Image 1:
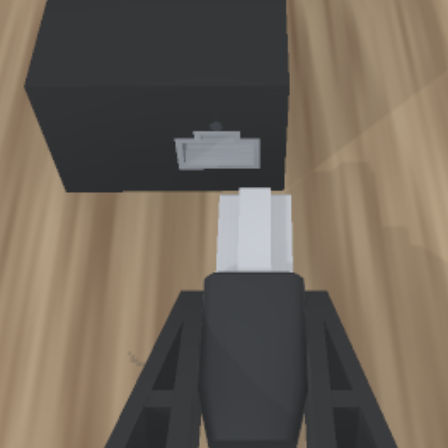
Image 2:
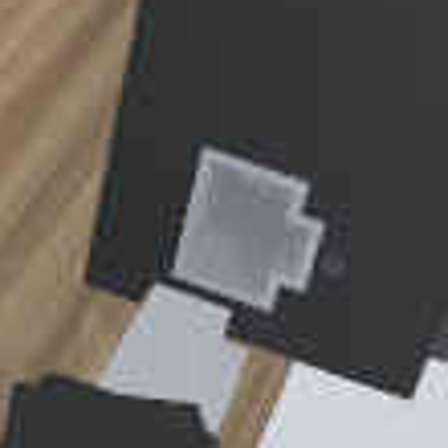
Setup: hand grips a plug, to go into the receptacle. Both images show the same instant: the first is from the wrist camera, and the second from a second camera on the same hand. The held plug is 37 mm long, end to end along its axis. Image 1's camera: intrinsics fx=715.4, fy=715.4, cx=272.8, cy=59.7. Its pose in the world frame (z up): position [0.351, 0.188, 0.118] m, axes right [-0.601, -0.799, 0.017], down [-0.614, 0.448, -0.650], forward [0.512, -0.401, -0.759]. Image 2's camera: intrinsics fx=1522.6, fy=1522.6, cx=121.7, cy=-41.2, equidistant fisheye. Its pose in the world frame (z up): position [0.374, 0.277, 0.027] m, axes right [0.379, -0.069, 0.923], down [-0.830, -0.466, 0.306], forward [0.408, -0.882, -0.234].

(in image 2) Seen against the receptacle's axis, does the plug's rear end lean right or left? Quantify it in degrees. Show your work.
Tip at (180, 346)
10 mm back along its center line: (140, 421)
If it were straight, that would be at (139, 422)
The difference has a component of 0.7 px right
At about 12.78 px/mm, that's 0.7 / 12.78 = 0.1 mm
Its rear end leans asin(0.1 / 10) = 1° that way, so its tip points left
Answer: 1° right
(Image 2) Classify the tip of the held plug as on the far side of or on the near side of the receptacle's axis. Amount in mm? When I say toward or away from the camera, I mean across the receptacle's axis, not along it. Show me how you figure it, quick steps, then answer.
Image 2: tip at (180, 346), receptacle at (238, 231)
Image 1: tip at (255, 203), receptacle at (218, 154)
Let g be the gap along the axis, d the offset away from image 2's camera, and s the offset to the right in image 2
s ≈ 0.2 mm
In image 2 it looks 10.7 mm out along the axis: 0.62 g + 0.79 d = 10.7
In image 1 it looks 8.0 mm out along the axis: 0.84 g + 0.06 d - 0.54 s = 8.0
Solving: g = 9.2 mm, d = 6.3 mm
Answer: 6.3 mm to the far side
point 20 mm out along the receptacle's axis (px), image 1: (214, 263)
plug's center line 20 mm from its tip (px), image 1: (254, 323)
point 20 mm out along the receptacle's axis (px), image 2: (161, 376)
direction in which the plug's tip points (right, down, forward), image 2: [0.34, -0.39, 0.86]
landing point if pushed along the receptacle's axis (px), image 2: (213, 283)
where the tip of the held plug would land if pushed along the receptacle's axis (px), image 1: (255, 156)
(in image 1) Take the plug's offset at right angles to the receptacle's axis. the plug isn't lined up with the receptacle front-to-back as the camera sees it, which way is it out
back, away from the camera
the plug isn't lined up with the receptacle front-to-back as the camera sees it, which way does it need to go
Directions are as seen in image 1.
forward, toward the camera
